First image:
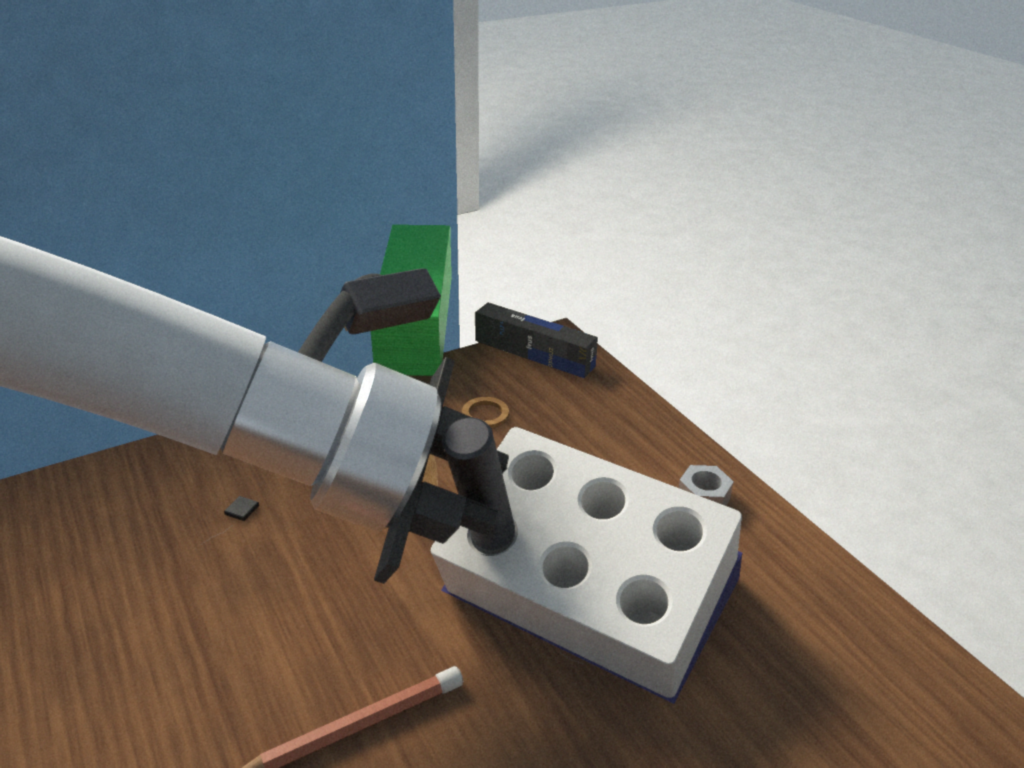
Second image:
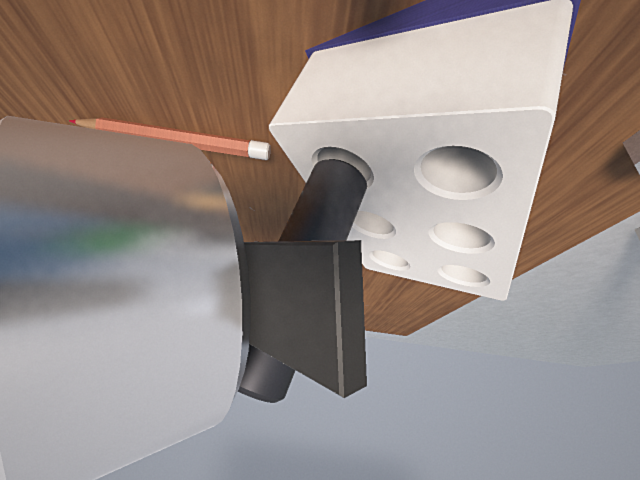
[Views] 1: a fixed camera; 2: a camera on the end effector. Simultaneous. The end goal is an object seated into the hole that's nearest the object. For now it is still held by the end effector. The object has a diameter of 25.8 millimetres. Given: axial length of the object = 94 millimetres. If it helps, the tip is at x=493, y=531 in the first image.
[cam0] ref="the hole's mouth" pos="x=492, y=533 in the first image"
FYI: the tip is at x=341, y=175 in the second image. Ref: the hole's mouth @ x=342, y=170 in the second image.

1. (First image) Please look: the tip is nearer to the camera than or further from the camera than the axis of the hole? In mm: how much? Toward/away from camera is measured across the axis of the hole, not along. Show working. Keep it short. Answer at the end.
The first image: tip at x=493, y=531, hole at x=492, y=533
The second image: tip at x=341, y=175, hole at x=342, y=170
Let g be the gap along the axis, d the offset away from the first image's camera, and s the offset to the right in the first image
s ≈ 0.8 mm
In the first image it looks 0.4 mm out along the axis: 0.52 g + 0.85 d = 0.4
In the second image it looks 2.0 mm out along the axis: 0.84 g - 0.54 d + 0.08 s = 2.0
Solving: g = 1.9 mm, d = -0.7 mm
Answer: 0.7 mm nearer
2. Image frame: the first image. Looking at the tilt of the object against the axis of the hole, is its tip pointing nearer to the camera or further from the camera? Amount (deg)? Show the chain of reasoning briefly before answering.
If it were straight, the object would be seen about 32° from end-on
It's seen about 32° from end-on
Its tail end leans 32 - 32 = 0°
Answer: 0°
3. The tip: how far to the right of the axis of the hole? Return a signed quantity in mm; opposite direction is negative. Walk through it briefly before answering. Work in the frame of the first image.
Tip at x=493, y=531, hole at x=492, y=533
Gap along the axis ≈ 1.9 mm
Pushed straight in, it lands at x=494, y=533
Its miss has a component of 1.3 px to the right
Scale that way ≈ 1.73 px/mm
Offset = 1.3 / 1.73 = 0.8 mm
Answer: 0.8
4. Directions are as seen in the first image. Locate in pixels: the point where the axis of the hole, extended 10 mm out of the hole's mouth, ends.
x=489, y=524
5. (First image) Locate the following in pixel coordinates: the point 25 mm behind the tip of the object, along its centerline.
x=487, y=508
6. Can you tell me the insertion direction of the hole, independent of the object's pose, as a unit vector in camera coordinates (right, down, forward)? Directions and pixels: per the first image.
[0.14, 0.63, 0.76]
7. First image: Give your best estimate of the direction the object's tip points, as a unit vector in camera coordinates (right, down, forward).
[0.13, 0.64, 0.76]
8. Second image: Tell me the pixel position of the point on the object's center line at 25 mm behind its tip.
x=321, y=222
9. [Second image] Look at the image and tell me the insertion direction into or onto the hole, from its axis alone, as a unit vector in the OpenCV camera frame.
[0.38, -0.86, 0.33]
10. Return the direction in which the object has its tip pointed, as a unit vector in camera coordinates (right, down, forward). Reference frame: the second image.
[0.37, -0.87, 0.33]
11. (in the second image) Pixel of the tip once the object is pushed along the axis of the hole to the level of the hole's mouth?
x=342, y=172
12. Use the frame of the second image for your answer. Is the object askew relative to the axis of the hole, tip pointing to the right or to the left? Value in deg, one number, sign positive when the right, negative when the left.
-1
